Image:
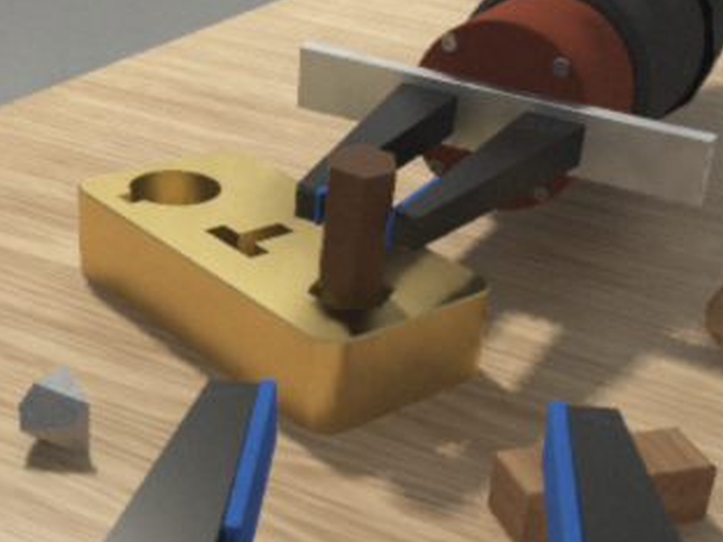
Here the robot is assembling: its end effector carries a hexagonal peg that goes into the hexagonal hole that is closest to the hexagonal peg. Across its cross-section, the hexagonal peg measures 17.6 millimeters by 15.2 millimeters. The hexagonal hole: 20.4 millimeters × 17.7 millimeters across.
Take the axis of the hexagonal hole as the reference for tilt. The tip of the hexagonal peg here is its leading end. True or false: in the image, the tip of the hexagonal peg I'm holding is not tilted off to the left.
False
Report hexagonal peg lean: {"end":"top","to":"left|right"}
{"end":"top","to":"right"}
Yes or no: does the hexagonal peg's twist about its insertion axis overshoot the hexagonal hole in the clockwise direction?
No
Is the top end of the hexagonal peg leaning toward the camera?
Yes
